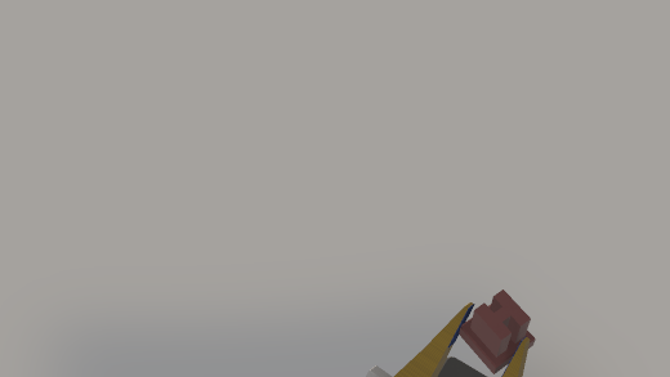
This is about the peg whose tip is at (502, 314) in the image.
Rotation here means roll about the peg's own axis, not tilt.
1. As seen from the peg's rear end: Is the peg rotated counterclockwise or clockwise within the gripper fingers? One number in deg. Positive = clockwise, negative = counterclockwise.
-18
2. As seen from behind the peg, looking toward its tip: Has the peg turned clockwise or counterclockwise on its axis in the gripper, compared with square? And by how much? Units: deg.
counterclockwise, 18°
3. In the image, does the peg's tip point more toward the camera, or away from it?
toward
